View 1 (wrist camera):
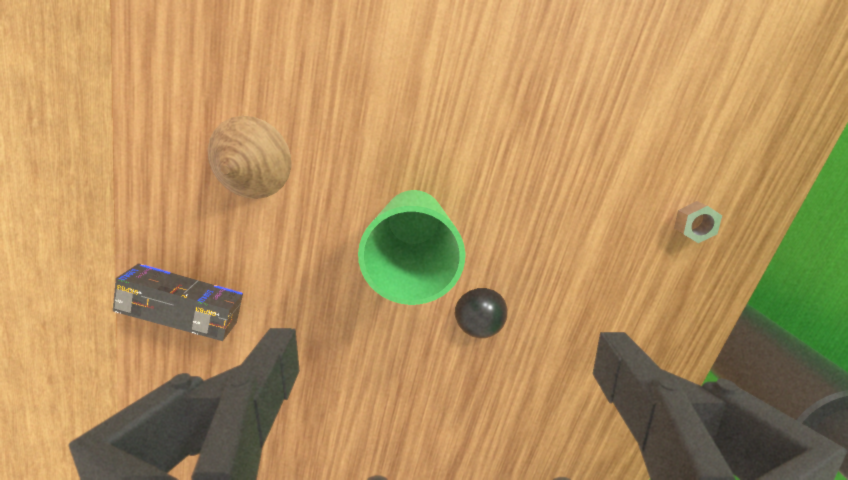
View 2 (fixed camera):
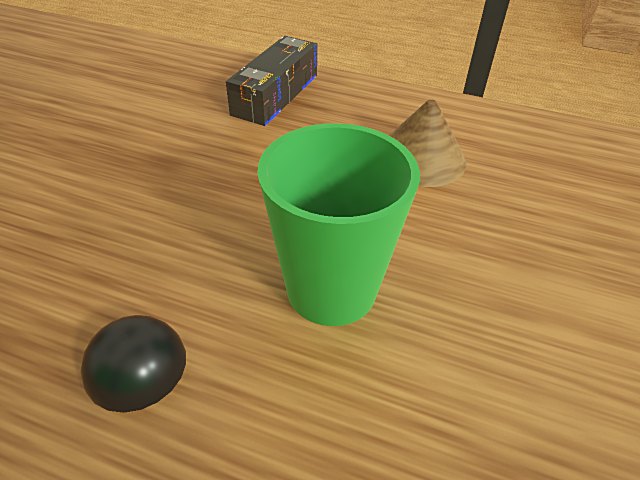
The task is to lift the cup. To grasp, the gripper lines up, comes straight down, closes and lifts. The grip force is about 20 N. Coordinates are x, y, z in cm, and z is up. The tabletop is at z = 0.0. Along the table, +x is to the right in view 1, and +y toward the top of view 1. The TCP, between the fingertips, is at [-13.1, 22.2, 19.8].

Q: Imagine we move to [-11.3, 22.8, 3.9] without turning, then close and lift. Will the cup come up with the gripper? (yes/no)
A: no

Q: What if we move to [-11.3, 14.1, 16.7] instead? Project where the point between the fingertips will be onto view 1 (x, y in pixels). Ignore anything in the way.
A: [479, 460]
